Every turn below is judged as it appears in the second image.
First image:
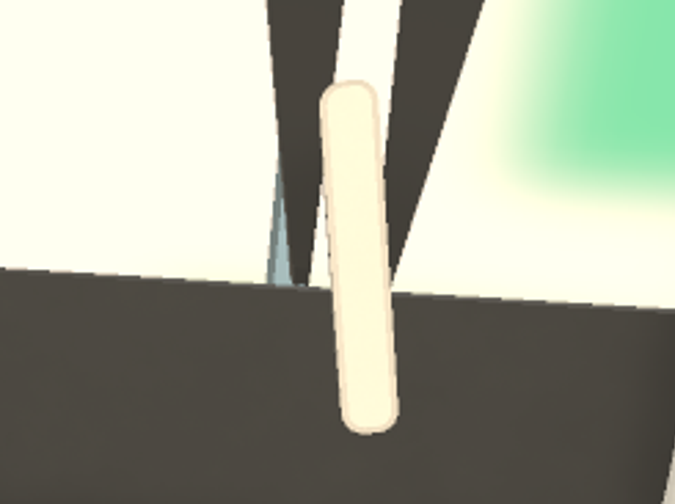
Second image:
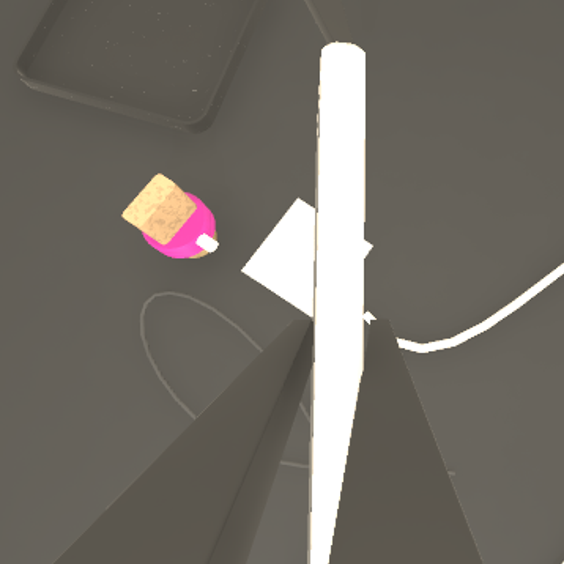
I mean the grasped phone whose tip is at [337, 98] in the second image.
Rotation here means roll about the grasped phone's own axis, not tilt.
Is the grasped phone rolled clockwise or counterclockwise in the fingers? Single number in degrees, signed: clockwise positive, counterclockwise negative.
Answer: 11
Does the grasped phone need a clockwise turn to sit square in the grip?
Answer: no
